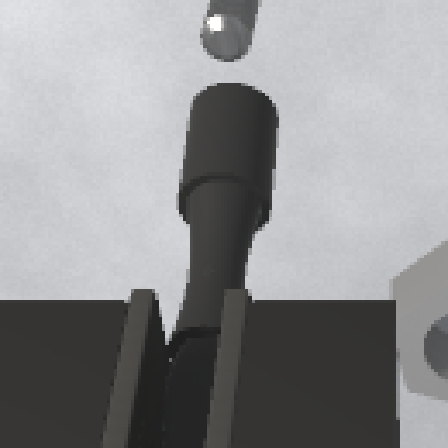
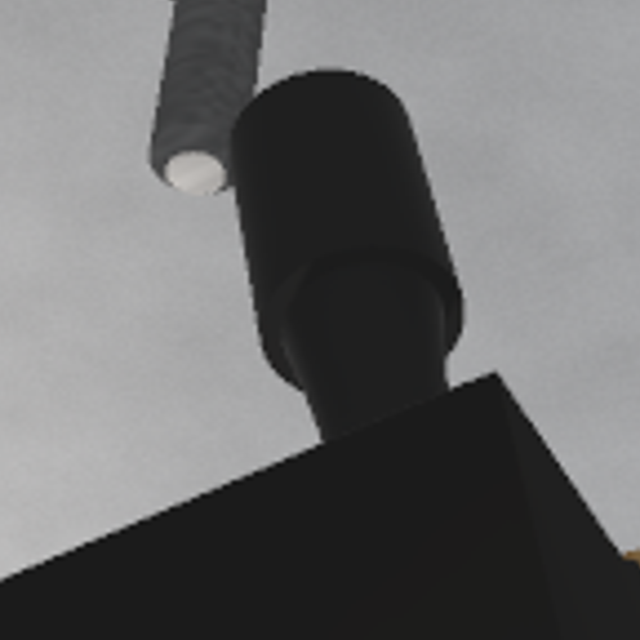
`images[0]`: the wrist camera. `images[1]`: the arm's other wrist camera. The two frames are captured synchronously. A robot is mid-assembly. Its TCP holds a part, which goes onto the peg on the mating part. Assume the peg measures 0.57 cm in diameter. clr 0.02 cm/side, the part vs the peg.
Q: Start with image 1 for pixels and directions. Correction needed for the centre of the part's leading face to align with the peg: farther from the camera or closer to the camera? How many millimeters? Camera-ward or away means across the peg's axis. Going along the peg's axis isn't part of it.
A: 7.7 mm closer
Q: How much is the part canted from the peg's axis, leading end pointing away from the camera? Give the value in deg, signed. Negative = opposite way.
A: -13
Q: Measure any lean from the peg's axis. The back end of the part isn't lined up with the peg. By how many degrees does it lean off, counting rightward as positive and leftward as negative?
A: +5°
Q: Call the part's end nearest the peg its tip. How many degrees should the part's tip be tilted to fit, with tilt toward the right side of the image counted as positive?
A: 5°
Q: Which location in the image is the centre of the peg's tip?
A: (224, 43)
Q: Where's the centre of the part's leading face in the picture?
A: (234, 114)
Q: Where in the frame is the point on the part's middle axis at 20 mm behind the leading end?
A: (220, 242)
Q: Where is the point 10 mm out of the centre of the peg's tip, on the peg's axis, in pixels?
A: (213, 84)
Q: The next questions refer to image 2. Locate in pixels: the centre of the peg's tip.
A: (195, 173)
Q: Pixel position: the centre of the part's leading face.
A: (319, 141)
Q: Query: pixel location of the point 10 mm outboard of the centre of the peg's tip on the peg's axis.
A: (175, 307)
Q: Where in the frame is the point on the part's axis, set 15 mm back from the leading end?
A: (363, 328)
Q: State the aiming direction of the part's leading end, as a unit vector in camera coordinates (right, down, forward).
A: [-0.12, -0.58, 0.81]
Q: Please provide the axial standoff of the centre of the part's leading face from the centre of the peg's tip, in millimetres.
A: 1.2
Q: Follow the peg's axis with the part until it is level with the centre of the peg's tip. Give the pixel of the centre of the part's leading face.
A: (321, 125)
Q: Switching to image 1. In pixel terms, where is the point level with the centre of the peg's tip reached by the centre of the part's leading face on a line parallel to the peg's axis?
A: (235, 109)
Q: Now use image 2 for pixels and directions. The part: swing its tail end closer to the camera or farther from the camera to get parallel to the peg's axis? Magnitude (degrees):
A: 8 degrees farther
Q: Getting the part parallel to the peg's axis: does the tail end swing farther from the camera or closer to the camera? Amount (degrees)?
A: 8 degrees farther
